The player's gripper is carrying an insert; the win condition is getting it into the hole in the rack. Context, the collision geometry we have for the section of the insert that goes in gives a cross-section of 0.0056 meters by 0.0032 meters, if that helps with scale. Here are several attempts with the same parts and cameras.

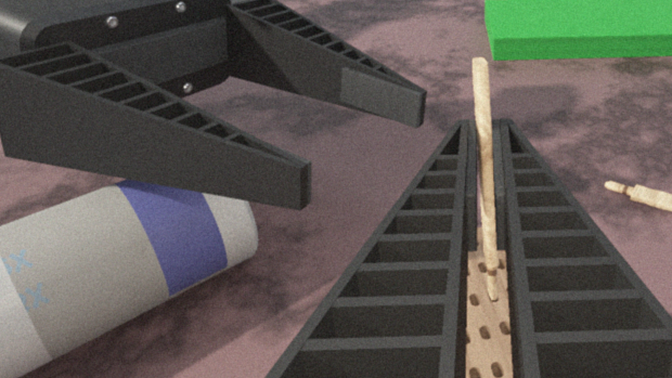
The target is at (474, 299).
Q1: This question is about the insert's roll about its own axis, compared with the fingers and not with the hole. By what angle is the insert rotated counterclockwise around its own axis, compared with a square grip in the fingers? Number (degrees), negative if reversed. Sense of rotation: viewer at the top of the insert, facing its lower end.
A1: 8
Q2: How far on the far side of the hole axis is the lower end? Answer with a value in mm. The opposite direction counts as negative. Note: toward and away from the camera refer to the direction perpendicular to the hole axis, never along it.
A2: -9.4
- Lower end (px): (493, 297)
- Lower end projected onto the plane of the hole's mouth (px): (493, 320)

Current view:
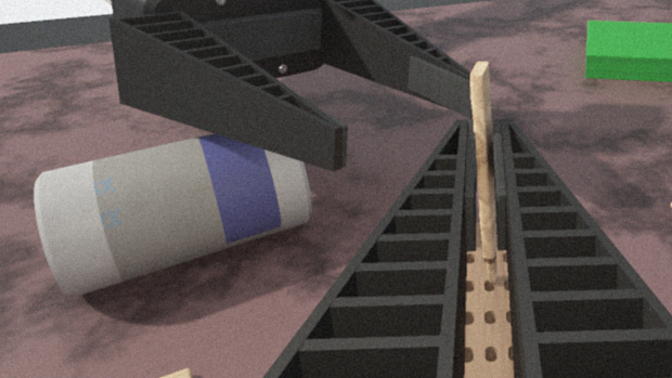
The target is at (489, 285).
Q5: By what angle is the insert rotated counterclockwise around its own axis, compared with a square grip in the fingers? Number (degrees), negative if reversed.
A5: -12
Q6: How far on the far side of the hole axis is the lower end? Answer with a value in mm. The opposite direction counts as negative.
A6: 2.6
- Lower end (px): (492, 280)
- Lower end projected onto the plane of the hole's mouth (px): (492, 280)

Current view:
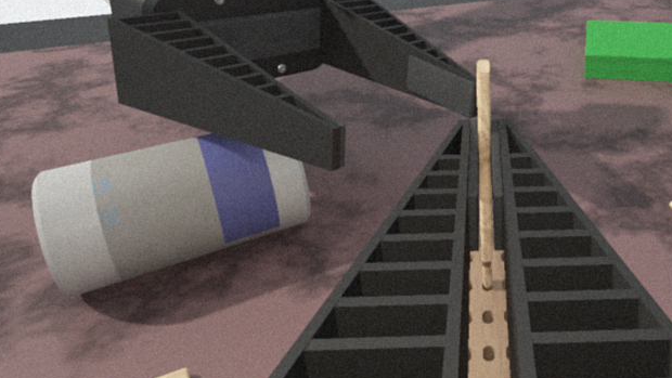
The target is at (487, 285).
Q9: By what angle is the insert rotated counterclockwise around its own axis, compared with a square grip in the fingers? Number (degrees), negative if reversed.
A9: 0
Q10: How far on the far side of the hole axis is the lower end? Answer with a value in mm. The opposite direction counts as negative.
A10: 0.0
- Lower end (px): (487, 284)
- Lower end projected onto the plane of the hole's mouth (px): (487, 285)

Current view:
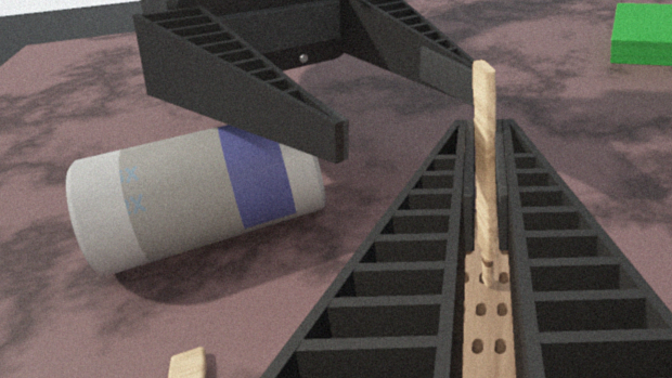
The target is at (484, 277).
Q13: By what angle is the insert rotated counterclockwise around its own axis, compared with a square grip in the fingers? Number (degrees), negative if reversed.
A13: 20
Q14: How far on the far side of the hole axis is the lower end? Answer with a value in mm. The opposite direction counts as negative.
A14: -4.0
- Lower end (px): (488, 284)
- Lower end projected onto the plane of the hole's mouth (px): (488, 285)

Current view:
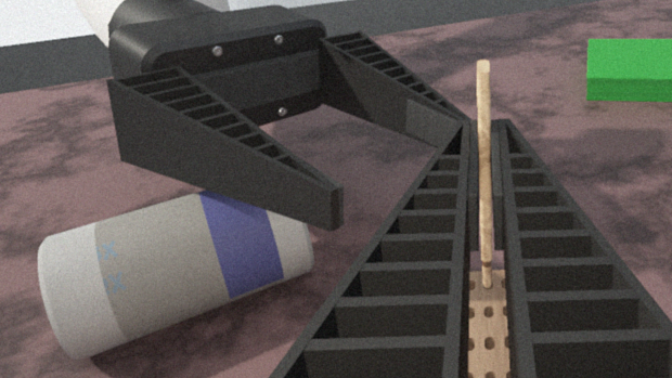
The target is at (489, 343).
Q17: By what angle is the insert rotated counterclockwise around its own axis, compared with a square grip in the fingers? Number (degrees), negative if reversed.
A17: 0
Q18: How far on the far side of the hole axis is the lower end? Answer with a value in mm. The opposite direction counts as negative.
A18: 8.4
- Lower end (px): (487, 284)
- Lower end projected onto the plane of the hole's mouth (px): (490, 325)

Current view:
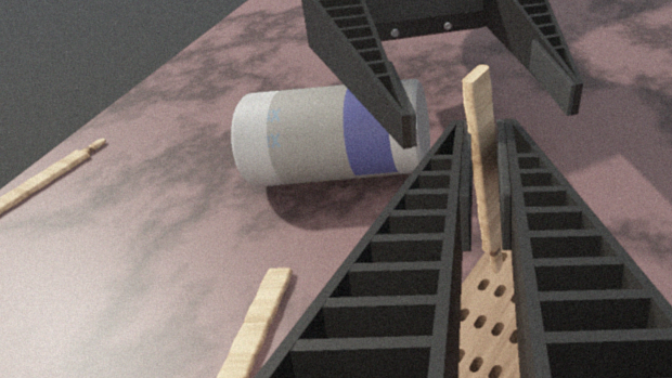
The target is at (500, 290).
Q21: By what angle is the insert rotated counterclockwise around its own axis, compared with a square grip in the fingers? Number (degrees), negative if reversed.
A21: -30
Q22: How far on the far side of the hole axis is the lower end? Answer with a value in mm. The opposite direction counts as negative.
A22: 0.2
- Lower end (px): (497, 270)
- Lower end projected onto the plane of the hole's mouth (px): (499, 290)

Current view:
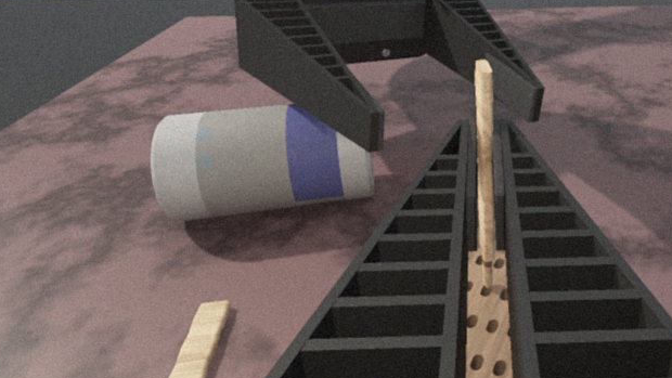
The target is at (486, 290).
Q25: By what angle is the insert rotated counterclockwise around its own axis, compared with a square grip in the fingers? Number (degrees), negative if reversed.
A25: 9
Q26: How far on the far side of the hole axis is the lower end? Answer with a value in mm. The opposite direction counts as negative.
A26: 1.8
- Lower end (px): (487, 284)
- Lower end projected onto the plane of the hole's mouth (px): (487, 287)

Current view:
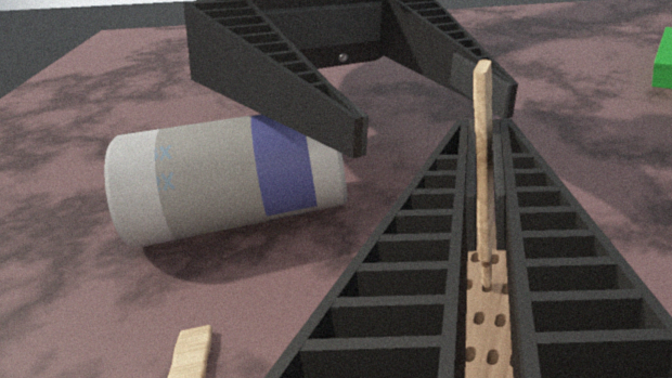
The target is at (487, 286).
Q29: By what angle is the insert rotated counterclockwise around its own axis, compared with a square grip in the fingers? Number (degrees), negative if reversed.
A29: -11
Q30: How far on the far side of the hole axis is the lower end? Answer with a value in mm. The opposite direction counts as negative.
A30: 0.1
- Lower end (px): (487, 284)
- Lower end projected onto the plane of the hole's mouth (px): (487, 286)
